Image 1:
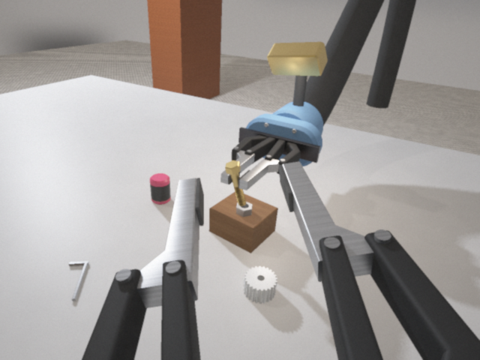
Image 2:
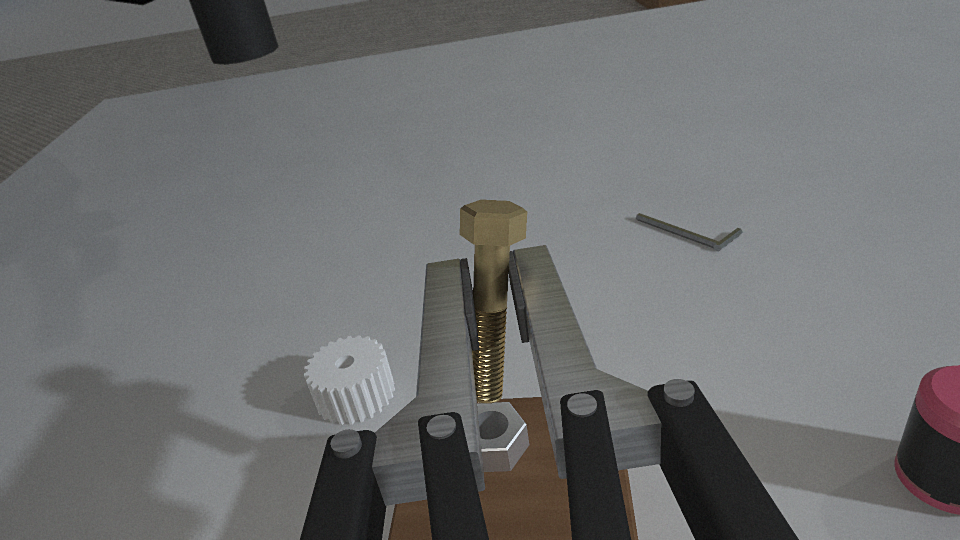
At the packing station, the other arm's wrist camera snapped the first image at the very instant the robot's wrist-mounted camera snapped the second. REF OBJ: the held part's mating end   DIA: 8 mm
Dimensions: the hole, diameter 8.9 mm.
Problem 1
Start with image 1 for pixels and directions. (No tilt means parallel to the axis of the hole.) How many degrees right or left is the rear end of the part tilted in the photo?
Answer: 14.7° left.
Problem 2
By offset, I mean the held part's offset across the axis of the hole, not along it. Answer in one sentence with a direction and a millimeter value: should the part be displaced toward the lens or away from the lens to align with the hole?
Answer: It should be displaced 4 mm away from the lens.
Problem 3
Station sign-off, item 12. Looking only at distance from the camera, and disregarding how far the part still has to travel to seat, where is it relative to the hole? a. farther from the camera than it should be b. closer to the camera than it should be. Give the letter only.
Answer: b
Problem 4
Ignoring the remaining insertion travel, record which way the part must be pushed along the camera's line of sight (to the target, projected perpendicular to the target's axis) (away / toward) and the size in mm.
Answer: Away, 4 mm
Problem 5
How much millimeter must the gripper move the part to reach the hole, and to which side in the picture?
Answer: 2 mm to the right
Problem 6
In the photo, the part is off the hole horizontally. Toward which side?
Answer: The left side
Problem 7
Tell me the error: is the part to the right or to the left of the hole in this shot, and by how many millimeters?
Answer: To the left, 2 millimeters
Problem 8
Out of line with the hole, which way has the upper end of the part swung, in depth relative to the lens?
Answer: Toward the lens
